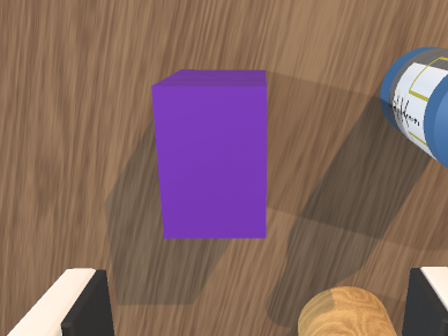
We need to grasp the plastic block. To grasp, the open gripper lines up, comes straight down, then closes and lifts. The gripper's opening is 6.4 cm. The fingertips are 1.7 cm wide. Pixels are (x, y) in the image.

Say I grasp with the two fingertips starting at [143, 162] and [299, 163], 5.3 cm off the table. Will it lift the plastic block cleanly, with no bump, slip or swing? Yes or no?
Yes
